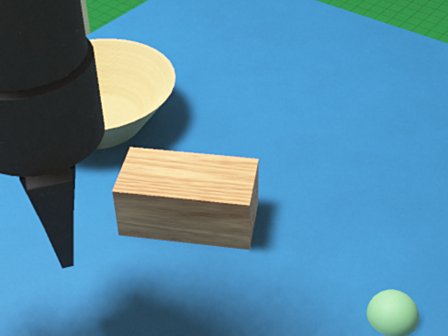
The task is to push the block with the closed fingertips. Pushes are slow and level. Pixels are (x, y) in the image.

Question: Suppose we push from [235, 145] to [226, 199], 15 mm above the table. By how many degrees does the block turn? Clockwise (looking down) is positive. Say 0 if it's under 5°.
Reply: 25
